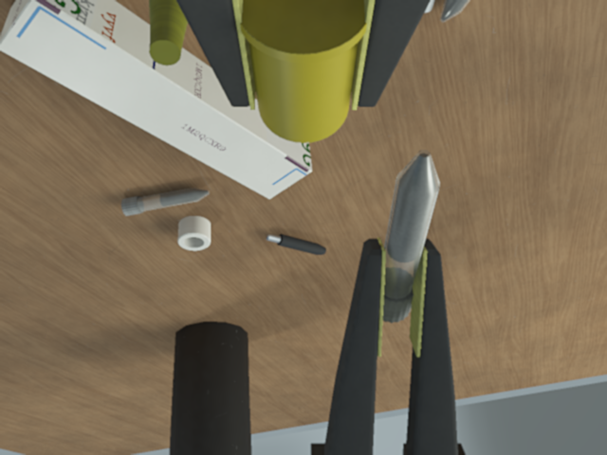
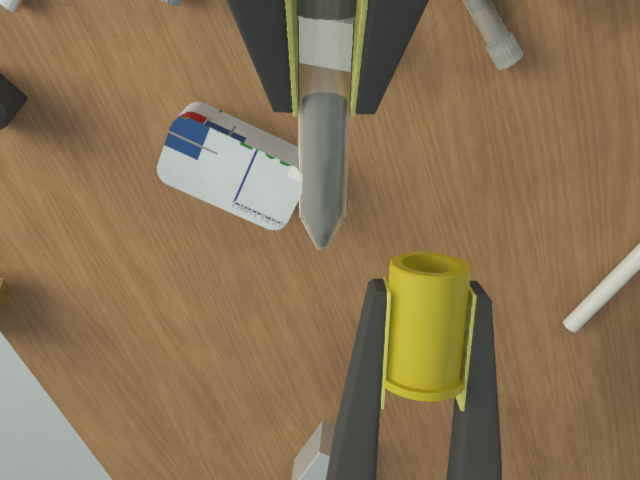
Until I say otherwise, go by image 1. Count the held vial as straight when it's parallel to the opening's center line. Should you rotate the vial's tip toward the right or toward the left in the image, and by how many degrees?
Toward the right, 4°

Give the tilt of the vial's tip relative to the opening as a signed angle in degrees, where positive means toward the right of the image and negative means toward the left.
-4°

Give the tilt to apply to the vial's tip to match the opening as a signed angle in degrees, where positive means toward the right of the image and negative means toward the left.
+4°

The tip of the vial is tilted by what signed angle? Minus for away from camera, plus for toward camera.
-19°

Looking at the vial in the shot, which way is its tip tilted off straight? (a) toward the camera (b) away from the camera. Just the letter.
b

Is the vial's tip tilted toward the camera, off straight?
No.

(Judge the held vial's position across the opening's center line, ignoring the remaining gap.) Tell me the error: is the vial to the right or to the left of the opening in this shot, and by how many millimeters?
To the right, 25.1 millimeters

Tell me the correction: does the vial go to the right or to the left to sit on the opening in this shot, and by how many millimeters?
To the left, 25.1 millimeters

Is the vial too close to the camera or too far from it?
Too close
